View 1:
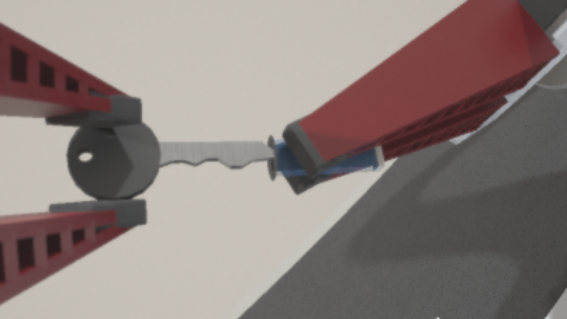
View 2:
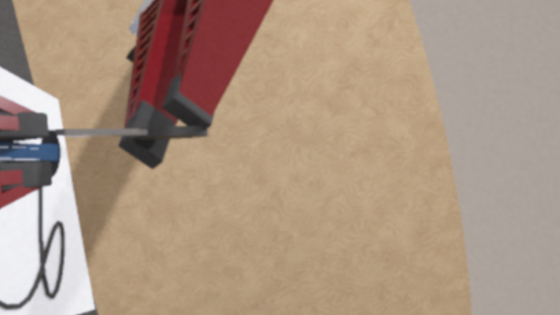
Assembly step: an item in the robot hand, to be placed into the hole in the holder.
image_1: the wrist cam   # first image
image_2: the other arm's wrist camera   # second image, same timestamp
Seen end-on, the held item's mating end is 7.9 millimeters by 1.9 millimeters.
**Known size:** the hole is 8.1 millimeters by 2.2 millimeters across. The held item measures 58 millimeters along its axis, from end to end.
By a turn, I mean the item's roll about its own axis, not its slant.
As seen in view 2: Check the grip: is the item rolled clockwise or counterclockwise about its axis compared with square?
Clockwise
